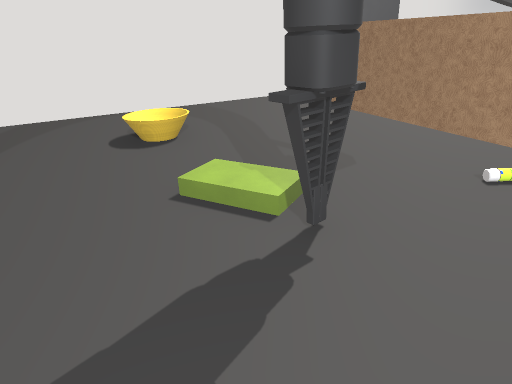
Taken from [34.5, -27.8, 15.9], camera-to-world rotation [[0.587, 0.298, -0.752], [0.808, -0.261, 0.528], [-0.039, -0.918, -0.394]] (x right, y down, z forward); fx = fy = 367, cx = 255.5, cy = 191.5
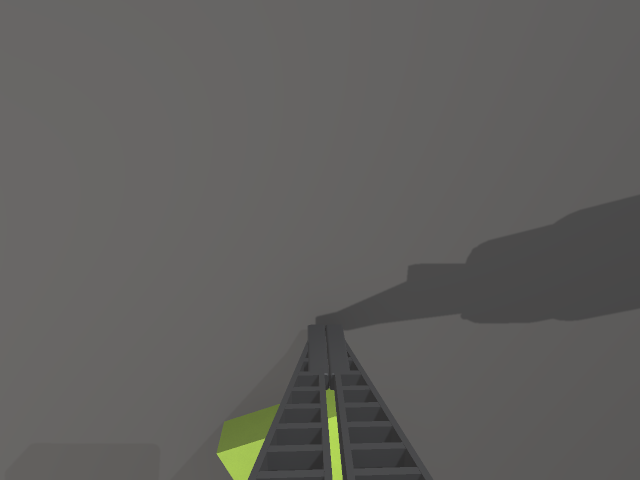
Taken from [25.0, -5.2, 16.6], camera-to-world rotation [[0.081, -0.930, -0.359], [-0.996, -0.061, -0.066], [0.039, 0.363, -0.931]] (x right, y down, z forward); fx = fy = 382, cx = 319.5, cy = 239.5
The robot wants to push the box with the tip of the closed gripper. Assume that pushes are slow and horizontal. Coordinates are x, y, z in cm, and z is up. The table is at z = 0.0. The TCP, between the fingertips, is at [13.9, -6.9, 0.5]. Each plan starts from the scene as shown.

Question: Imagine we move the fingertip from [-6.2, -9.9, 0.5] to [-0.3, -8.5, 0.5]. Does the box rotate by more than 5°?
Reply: No.

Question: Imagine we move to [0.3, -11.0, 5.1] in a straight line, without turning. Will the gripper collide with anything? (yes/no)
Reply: yes

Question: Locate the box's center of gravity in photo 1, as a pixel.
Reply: [242, 183]

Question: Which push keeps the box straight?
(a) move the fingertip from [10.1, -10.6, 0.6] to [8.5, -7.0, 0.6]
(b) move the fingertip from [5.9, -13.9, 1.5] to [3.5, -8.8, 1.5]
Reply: (b)

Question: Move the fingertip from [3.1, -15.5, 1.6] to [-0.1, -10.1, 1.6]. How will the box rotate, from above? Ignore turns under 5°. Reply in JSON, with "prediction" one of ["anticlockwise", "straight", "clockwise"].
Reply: {"prediction": "clockwise"}

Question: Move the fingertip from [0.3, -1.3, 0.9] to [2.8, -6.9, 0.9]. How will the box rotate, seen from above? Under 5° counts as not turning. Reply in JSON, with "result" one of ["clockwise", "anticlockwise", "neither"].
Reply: {"result": "neither"}

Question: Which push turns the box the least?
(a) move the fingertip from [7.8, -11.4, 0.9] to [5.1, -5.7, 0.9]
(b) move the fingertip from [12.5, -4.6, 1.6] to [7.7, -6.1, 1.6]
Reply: (b)

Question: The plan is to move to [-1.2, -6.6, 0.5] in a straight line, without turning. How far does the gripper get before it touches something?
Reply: About 3.6 cm

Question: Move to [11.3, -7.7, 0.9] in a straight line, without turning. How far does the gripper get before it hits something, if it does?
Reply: All the way

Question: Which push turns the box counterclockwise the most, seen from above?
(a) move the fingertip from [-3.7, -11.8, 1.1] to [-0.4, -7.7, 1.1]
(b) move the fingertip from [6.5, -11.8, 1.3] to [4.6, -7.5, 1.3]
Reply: (b)

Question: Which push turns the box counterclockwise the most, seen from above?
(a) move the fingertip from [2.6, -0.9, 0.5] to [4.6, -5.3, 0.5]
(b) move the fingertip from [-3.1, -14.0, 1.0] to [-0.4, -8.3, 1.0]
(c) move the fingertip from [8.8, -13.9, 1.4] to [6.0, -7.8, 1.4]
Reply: (c)

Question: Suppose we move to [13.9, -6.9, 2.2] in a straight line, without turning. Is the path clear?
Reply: Yes
